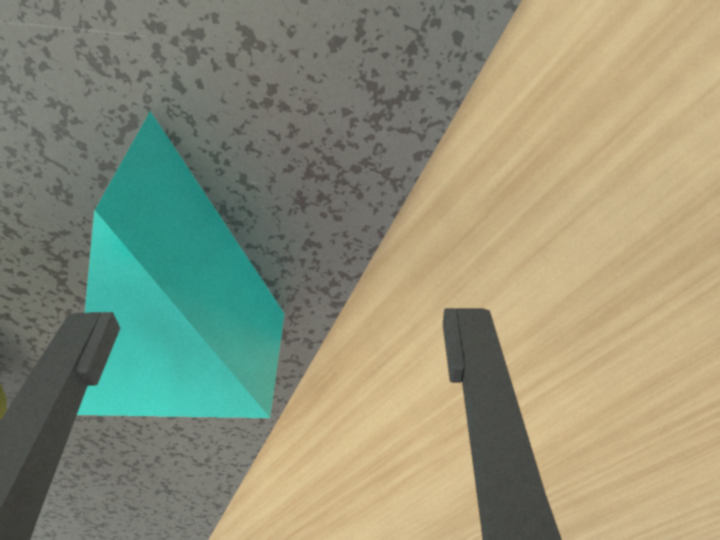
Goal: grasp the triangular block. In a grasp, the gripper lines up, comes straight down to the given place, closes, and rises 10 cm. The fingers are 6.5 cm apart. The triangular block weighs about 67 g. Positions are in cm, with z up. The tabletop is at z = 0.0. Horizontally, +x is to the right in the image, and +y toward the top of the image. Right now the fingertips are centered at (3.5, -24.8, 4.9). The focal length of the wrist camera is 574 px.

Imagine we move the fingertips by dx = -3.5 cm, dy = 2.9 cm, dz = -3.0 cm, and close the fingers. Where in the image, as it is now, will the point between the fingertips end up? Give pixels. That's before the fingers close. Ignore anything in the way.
(111, 109)

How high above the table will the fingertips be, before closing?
1.9 cm

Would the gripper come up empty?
Yes.
